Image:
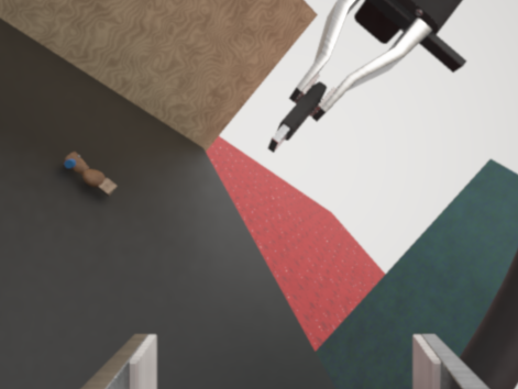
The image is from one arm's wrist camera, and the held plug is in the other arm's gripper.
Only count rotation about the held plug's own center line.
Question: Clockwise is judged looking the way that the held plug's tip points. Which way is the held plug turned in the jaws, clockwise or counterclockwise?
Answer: Clockwise

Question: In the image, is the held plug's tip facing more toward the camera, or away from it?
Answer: Toward

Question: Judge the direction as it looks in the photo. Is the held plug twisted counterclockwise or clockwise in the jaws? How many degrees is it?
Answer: 8.9° counterclockwise
